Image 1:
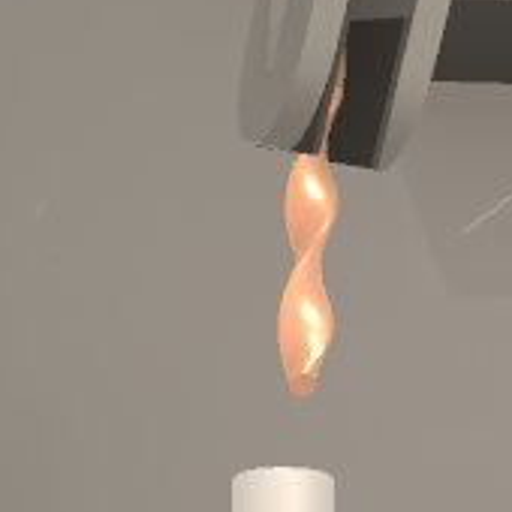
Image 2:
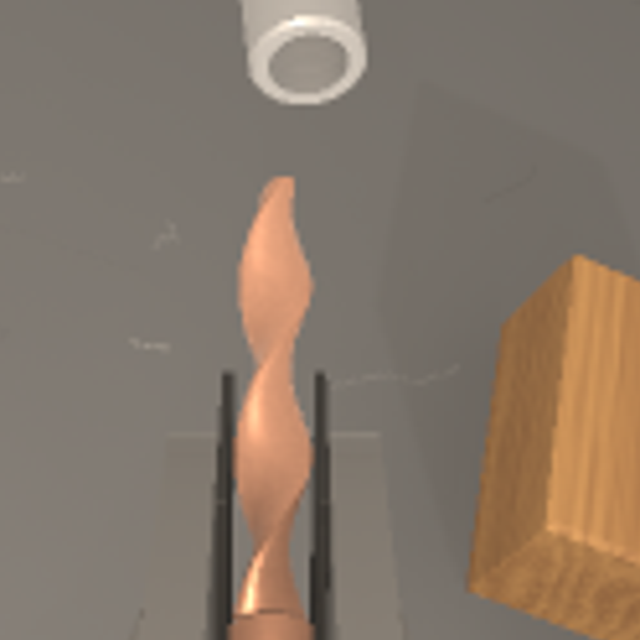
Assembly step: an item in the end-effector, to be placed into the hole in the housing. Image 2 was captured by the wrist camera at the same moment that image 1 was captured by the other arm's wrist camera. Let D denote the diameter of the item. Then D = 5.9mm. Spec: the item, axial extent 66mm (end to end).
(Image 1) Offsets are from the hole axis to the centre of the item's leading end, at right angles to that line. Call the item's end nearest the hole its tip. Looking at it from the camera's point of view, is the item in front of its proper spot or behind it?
behind

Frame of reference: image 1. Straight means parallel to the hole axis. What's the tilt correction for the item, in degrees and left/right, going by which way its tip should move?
3° right

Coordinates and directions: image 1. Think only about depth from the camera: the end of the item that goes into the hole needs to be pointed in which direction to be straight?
Away from the camera

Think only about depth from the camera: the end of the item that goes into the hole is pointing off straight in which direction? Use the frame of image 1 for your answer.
Toward the camera

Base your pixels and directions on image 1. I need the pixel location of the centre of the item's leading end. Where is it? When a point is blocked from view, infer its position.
[302, 385]

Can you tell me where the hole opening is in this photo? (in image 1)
[283, 476]

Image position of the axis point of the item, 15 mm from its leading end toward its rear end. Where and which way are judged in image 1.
[309, 258]

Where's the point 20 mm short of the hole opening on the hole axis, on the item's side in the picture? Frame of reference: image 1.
[283, 285]

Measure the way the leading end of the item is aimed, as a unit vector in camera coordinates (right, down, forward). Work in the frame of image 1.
[-0.05, 0.89, -0.45]

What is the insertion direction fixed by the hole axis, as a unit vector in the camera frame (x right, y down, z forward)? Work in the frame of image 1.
[0.00, 0.96, -0.28]

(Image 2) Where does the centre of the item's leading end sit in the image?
[276, 195]

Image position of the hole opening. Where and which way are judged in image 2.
[308, 64]

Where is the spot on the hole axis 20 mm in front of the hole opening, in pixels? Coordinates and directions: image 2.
[336, 239]

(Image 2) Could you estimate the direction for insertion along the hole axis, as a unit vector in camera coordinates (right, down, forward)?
[-0.12, -0.68, 0.72]

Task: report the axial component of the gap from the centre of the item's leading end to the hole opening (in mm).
10.8

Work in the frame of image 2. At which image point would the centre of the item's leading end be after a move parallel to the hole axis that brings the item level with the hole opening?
[264, 104]

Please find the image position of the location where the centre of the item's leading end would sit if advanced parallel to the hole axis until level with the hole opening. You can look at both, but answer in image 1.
[303, 487]

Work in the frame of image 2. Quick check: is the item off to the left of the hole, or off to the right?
It's off to the left.

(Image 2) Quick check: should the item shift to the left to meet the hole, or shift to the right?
It should shift to the right.

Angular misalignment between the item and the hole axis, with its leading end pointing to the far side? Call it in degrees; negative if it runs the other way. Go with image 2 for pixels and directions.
-8

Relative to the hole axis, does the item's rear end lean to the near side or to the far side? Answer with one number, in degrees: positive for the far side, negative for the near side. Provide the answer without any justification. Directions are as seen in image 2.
8
